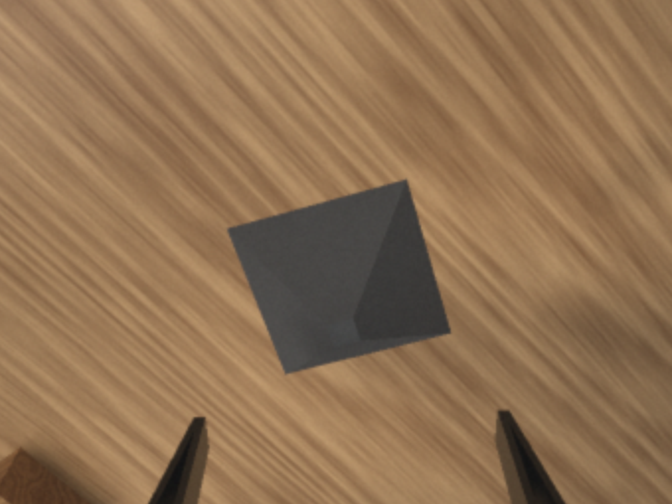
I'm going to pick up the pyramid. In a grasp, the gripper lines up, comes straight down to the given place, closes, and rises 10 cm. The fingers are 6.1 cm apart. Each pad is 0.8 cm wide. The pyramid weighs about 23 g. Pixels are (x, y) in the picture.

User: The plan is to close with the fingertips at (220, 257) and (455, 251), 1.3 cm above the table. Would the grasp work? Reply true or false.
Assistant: false
